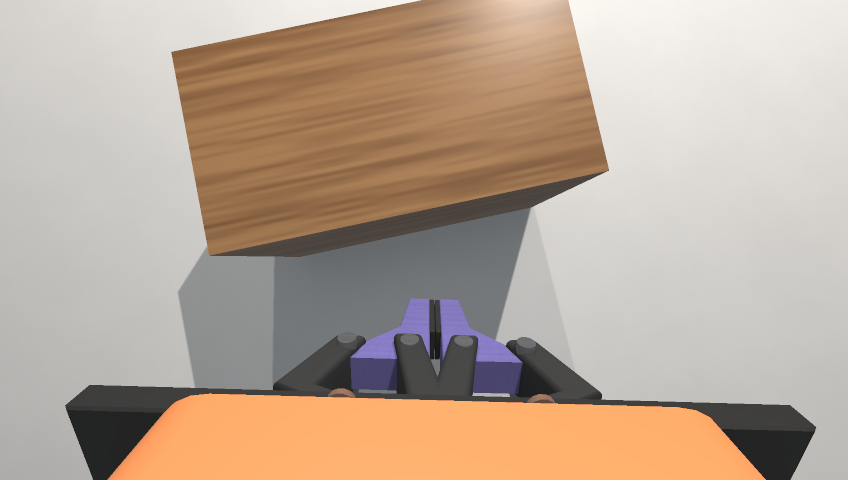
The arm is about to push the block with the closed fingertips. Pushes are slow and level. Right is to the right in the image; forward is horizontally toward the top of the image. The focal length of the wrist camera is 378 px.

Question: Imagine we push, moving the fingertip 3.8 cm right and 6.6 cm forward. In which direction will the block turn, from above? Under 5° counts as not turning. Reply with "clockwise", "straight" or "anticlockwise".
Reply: anticlockwise

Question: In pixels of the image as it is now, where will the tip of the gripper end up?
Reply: (553, 104)

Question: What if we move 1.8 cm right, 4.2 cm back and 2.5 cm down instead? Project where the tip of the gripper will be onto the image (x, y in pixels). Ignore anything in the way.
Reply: (481, 416)

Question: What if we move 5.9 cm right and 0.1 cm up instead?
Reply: (623, 312)
